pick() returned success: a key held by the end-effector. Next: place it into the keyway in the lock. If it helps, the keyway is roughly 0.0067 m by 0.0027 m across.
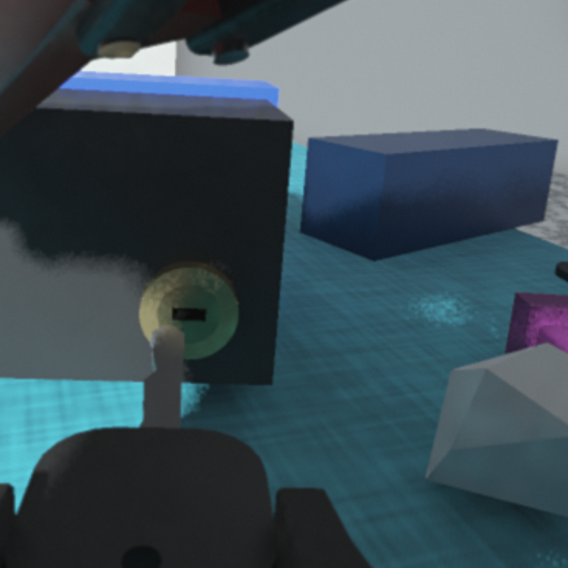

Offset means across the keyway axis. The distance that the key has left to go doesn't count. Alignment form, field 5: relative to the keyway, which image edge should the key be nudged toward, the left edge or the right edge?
Right edge
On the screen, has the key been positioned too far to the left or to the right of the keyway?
It has been positioned too far to the left.
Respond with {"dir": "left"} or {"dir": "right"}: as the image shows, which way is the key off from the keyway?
{"dir": "left"}
